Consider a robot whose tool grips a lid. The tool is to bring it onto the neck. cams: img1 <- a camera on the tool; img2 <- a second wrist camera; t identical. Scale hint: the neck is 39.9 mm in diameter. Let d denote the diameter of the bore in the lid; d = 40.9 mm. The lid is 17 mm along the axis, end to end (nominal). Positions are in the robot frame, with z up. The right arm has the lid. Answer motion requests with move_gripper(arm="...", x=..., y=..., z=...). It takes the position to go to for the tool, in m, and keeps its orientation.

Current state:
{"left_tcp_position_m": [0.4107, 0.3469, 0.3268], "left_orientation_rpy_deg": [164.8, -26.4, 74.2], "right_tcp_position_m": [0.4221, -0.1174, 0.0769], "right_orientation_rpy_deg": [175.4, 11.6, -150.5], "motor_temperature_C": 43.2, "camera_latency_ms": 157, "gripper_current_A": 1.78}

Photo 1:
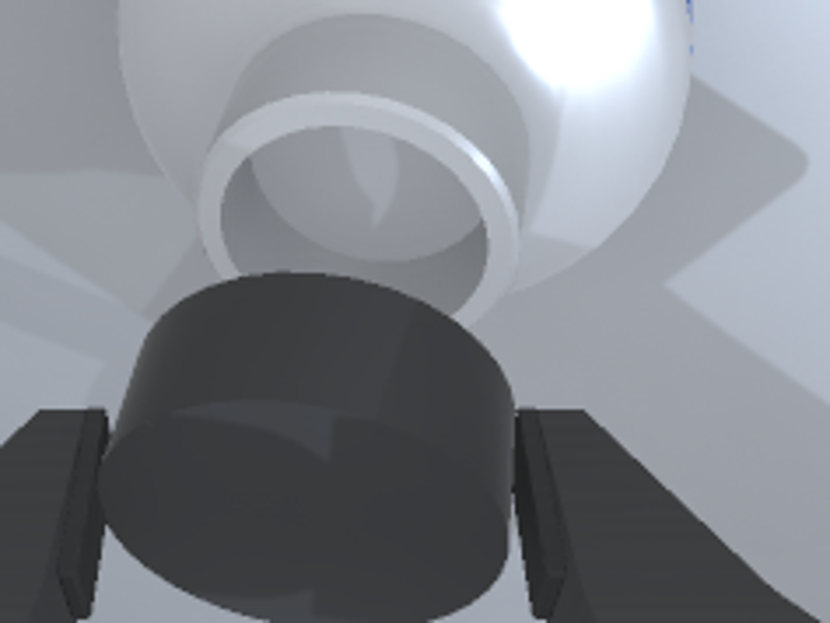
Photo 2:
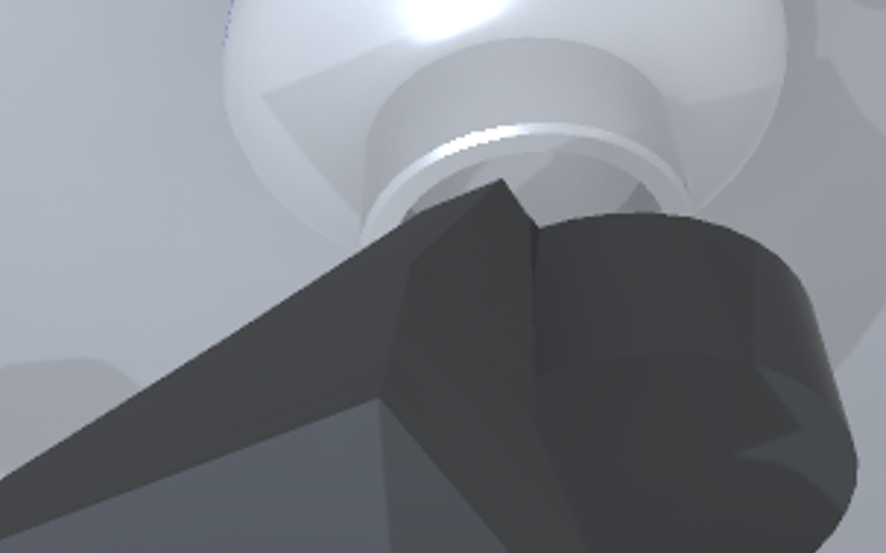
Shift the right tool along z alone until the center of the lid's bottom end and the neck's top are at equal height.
move_gripper(arm="right", x=0.4221, y=-0.1174, z=0.0570)

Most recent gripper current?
1.78 A

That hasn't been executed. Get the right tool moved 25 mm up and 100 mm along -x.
move_gripper(arm="right", x=0.3221, y=-0.1174, z=0.1019)
